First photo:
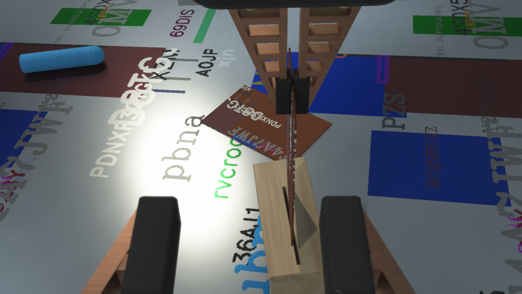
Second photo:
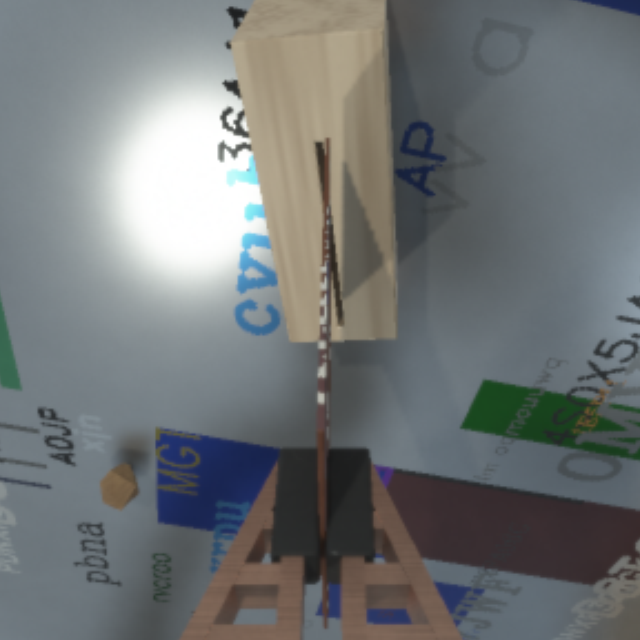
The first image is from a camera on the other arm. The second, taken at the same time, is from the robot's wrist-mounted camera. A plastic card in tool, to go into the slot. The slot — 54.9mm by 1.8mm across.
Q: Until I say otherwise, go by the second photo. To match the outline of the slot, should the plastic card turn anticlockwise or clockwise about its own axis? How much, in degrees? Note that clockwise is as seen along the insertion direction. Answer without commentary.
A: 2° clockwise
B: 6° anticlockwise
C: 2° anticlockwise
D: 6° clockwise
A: B

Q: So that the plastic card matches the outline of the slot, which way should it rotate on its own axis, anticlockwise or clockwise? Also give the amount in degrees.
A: 6° anticlockwise

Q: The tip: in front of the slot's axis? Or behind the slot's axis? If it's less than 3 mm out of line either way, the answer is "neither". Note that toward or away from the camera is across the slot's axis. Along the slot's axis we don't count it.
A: in front

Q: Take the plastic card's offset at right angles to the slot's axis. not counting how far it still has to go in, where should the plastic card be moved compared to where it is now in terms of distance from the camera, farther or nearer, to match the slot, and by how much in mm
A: farther, 4.9 mm

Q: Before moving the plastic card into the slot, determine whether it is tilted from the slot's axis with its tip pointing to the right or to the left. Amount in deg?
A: 4° left
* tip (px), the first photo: [289, 206]
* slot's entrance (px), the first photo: [291, 223]
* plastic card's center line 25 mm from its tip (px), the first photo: [290, 175]
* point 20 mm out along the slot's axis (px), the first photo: [289, 199]
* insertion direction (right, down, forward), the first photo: [0.08, 0.71, 0.70]
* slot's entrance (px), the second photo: [331, 245]
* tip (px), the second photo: [328, 245]
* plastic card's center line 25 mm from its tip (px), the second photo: [327, 306]
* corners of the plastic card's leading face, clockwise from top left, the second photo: [325, 144], [329, 144], [331, 326], [327, 326]
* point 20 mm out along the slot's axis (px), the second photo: [325, 290]
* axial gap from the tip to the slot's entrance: 0.0083 m
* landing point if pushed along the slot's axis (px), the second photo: [331, 228]
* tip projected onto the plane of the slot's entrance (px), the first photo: [290, 215]

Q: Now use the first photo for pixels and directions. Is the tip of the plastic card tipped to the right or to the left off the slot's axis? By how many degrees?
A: 4° left

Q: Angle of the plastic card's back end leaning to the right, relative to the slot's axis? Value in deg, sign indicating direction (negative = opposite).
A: 4
